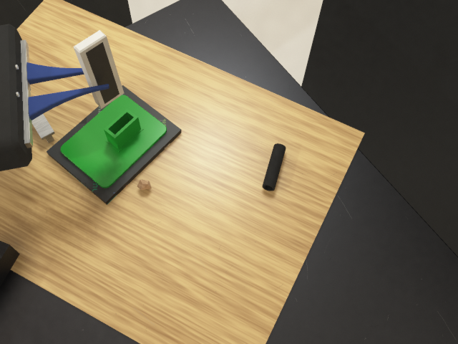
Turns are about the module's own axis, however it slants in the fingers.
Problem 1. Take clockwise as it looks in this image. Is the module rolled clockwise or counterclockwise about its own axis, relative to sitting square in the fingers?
counterclockwise
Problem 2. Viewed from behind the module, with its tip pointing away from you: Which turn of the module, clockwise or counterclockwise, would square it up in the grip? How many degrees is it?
30° clockwise
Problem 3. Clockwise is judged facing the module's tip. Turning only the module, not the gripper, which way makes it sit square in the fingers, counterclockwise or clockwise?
counterclockwise
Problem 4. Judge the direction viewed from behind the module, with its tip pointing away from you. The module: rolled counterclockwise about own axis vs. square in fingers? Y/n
yes
